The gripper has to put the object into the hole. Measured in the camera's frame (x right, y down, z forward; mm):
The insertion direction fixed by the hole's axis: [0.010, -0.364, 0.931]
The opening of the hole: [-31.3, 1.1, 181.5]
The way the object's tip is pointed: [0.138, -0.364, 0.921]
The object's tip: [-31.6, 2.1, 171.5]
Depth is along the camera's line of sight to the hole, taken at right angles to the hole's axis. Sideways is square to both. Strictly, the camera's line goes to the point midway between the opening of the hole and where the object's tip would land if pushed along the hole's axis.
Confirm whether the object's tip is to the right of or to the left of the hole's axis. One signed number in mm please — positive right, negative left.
-1.4
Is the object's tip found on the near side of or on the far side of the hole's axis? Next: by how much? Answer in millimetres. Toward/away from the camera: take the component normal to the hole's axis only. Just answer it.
near side, 2.3 mm
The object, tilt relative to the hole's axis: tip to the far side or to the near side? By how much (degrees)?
near side, 3.5°
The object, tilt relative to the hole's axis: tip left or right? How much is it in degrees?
right, 6.5°
